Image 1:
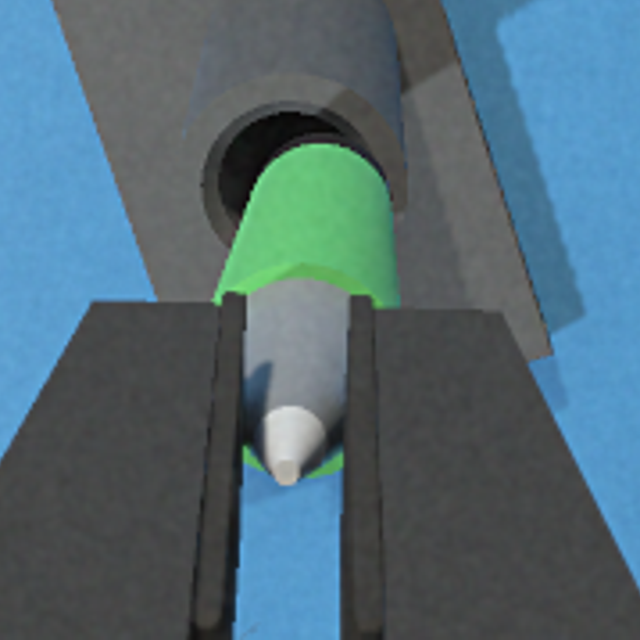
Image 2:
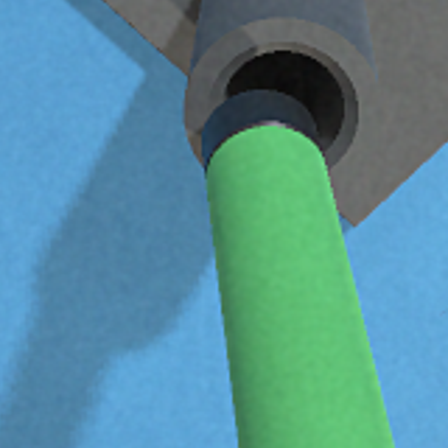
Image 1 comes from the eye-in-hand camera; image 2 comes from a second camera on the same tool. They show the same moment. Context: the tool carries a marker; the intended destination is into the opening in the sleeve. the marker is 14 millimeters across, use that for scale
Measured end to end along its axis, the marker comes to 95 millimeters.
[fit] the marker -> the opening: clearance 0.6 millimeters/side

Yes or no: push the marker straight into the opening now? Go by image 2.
No. Tilt the marker's rear end 6 deg left and 10 deg to the near side, pivoting on its leading end. Shift the marker 3 mm right and 2 mm to the near side. Then slide it straight in.
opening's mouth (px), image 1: (290,187)
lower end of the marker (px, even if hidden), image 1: (322,201)
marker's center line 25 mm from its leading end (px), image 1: (316,245)
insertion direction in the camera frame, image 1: [0.00, -0.16, 0.99]
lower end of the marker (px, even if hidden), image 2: (258,136)
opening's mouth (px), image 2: (283,113)
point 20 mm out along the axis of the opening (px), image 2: (283,173)
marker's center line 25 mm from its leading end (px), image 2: (280,254)
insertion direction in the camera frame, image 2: [-0.07, -0.38, 0.92]
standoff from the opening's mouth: 4 mm
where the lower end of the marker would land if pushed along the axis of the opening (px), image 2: (259,125)
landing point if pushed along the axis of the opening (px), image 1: (322,187)
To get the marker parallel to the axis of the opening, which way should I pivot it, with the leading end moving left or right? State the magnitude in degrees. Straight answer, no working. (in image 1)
1 deg left
